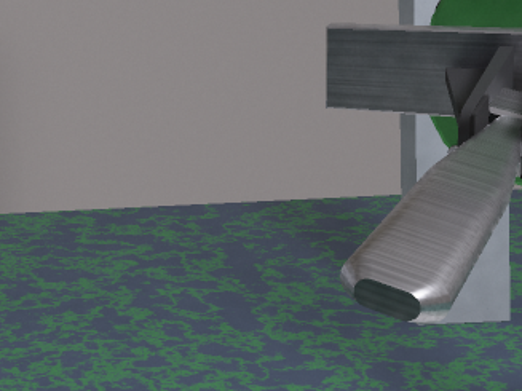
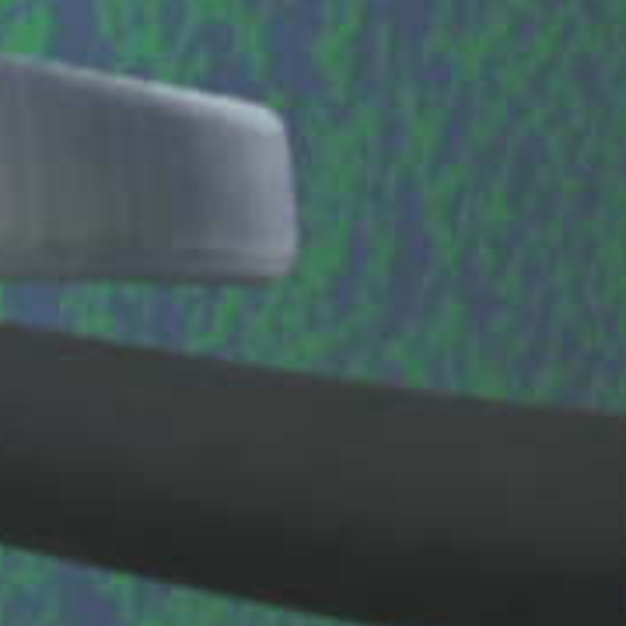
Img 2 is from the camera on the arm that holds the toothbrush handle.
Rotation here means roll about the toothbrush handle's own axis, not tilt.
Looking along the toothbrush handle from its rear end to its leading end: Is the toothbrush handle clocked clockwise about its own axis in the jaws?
no
